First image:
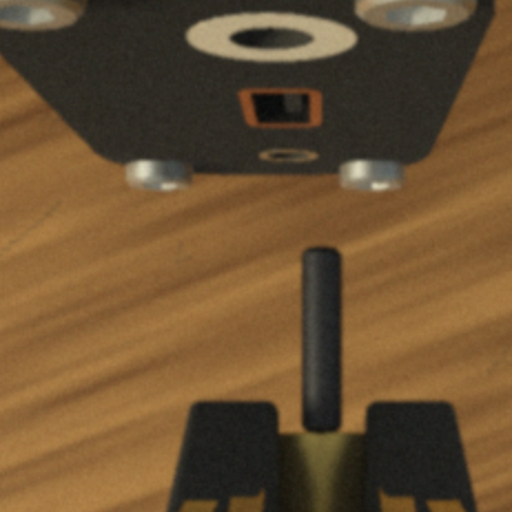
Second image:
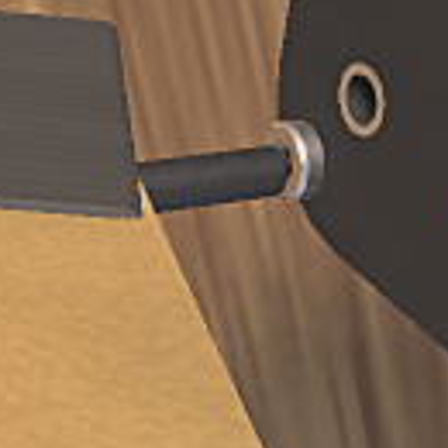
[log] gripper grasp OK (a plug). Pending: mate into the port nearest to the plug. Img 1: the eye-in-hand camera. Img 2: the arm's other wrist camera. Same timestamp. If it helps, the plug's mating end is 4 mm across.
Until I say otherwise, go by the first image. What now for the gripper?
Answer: Shift the plug 3.3 mm left and 3.8 mm away from the camera. Then slide it straight in.
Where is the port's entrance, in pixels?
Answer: (288, 155)
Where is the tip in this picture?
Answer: (321, 248)
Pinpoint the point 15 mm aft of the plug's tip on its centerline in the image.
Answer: (321, 401)
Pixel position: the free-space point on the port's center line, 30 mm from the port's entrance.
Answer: (288, 453)
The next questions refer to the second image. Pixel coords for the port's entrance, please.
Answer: (361, 99)
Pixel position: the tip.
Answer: (278, 170)
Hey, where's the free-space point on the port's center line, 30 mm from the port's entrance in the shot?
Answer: (28, 138)
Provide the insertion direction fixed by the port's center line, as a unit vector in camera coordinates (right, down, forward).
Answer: [0.90, -0.08, 0.42]
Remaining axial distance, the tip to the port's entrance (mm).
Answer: 9.8 mm
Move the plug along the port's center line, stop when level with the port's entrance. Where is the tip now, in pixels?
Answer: (381, 156)
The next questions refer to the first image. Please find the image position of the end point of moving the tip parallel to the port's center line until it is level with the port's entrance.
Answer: (321, 148)
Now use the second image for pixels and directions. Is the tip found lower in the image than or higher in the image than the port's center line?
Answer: Lower
